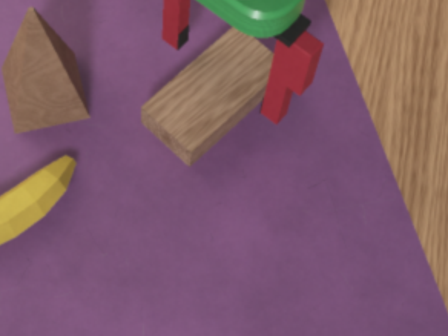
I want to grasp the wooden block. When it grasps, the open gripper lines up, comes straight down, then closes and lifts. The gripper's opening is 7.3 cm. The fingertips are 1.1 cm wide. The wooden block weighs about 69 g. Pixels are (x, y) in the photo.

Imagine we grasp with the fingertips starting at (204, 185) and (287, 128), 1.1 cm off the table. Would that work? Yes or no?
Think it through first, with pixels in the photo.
Way in: clear.
Between the pads: nothing. They close 1.4 cm to the side of it.
Answer: No
